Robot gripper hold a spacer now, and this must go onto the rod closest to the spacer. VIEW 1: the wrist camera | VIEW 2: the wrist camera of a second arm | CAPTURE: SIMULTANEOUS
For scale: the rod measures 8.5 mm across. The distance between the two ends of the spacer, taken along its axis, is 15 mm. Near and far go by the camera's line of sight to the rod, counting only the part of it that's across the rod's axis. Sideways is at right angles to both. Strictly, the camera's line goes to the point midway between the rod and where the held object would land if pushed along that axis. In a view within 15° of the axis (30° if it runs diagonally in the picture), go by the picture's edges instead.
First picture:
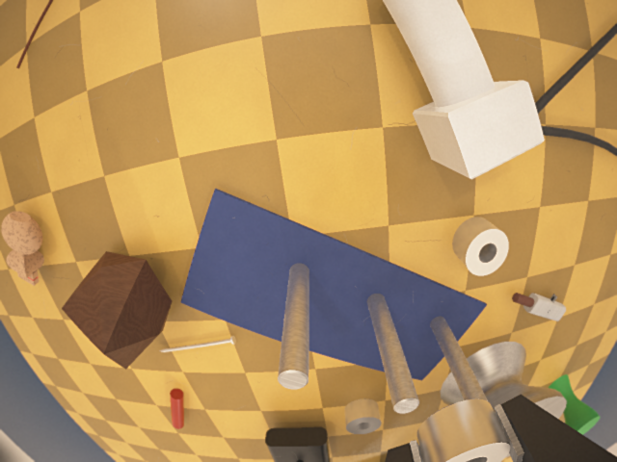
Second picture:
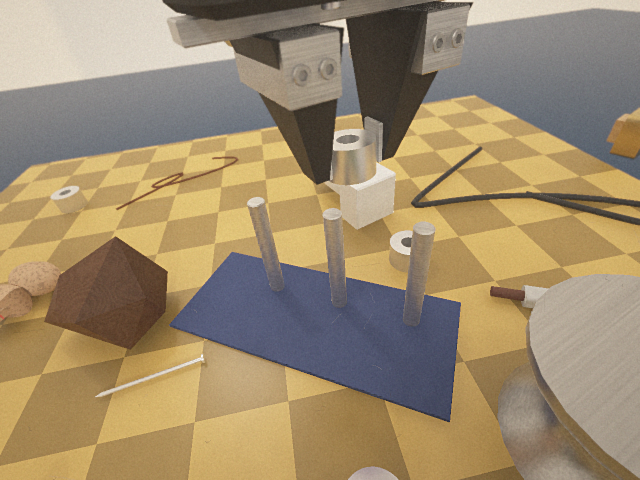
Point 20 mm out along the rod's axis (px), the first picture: (420, 460)
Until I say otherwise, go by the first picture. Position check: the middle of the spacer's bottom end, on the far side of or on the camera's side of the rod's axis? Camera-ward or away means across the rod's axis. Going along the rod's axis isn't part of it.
Camera's side
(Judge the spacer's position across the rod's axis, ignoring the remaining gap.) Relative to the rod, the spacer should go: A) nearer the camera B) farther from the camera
B
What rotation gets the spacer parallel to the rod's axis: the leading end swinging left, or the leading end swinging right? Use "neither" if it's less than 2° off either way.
neither
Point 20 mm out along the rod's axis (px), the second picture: (328, 171)
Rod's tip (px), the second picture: (332, 213)
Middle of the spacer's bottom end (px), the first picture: (454, 423)
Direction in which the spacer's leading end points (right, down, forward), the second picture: [0.12, 0.78, 0.61]
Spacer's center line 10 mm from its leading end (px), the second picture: (348, 150)
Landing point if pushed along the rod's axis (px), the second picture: (351, 200)
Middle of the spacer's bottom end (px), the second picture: (350, 172)
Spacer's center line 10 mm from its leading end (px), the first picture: (464, 451)
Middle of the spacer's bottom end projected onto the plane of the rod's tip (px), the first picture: (441, 387)
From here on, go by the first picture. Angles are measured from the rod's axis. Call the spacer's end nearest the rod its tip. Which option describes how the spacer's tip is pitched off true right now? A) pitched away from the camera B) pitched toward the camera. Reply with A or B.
A
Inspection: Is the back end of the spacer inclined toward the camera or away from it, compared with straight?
The back end is inclined 3° toward the camera.
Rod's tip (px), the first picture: (406, 407)
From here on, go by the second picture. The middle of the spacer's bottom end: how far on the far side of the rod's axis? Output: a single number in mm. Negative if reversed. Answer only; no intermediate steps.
9.3
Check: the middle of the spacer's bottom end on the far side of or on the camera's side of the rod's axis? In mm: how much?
Far side, 9.3 mm
